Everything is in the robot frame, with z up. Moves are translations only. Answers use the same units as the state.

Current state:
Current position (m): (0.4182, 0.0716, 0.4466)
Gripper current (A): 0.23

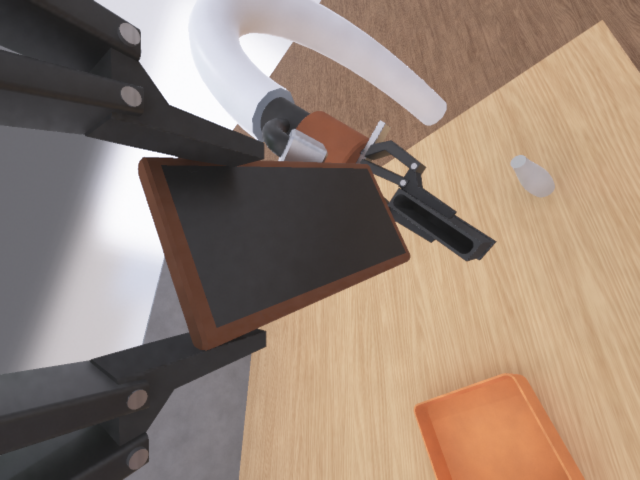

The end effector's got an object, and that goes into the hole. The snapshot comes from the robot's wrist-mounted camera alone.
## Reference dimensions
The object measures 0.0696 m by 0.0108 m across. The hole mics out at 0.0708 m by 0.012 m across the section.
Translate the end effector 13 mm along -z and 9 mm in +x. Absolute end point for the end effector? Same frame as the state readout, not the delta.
(0.4272, 0.0716, 0.4336)
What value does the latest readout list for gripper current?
0.23 A
